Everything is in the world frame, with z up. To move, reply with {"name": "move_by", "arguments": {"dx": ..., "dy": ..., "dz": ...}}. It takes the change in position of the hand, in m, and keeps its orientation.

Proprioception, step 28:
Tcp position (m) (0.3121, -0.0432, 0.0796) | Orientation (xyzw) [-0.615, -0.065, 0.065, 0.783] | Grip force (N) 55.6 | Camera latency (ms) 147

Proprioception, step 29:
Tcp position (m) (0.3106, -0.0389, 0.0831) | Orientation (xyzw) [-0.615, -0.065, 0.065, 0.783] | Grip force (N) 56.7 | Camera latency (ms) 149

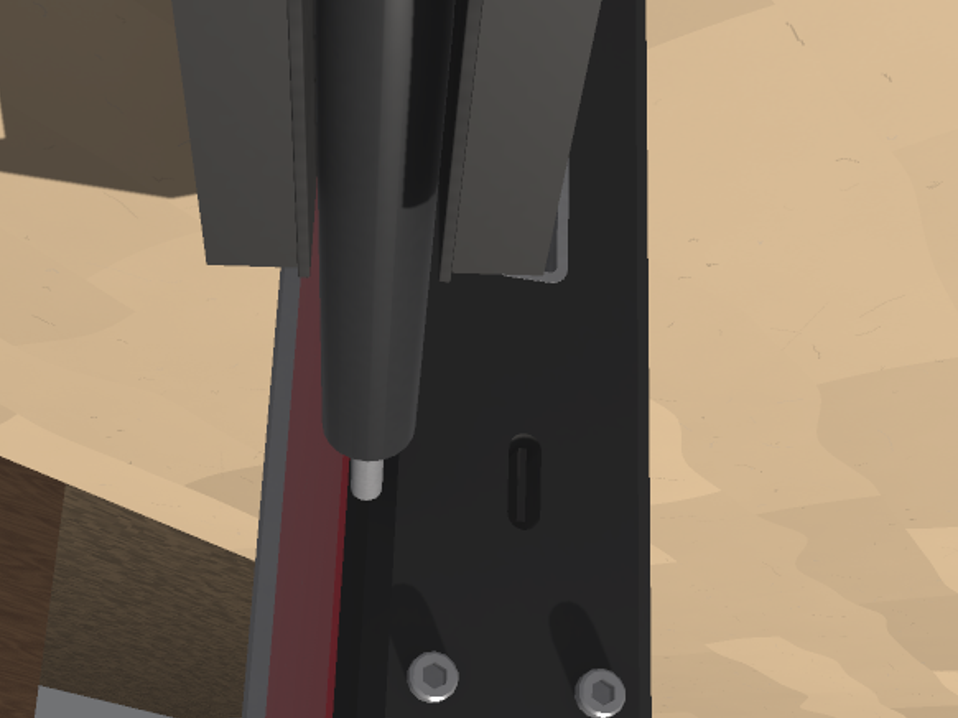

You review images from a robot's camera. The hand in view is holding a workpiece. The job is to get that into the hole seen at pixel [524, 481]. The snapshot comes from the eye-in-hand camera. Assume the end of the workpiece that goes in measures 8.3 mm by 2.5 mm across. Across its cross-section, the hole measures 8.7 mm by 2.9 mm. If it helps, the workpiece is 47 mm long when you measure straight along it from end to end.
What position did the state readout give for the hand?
(0.3106, -0.0389, 0.0831)
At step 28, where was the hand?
(0.3121, -0.0432, 0.0796)
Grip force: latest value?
56.7 N
